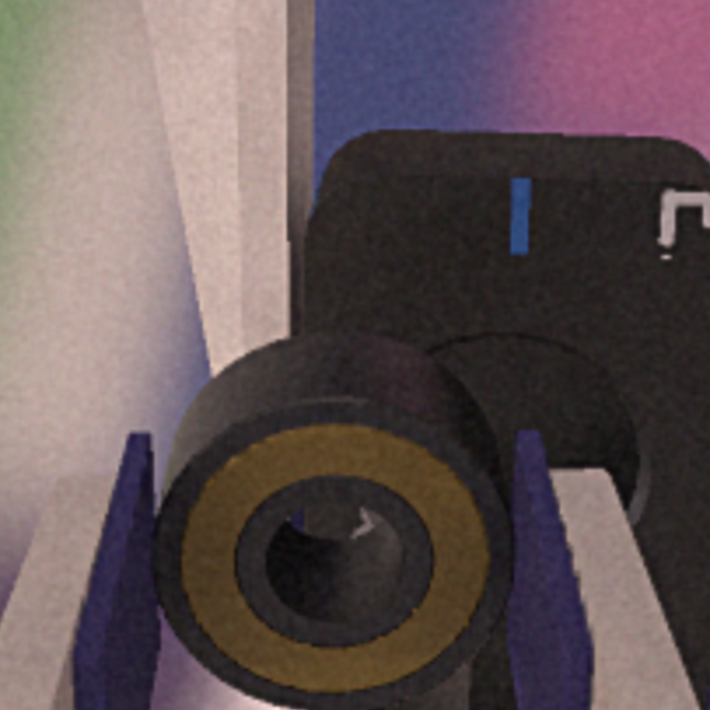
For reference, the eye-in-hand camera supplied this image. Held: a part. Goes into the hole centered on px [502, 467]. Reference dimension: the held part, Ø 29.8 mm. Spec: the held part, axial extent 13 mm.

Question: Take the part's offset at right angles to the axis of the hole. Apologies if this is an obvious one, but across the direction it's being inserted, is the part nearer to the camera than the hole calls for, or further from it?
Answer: nearer
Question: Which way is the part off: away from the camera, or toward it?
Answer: toward
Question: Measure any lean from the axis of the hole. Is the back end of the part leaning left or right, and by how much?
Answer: Right, 5°
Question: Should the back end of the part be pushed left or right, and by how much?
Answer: Left, 5°
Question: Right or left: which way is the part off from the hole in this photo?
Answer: It's off to the left.
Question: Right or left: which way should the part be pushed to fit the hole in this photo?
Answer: It should be pushed to the right.
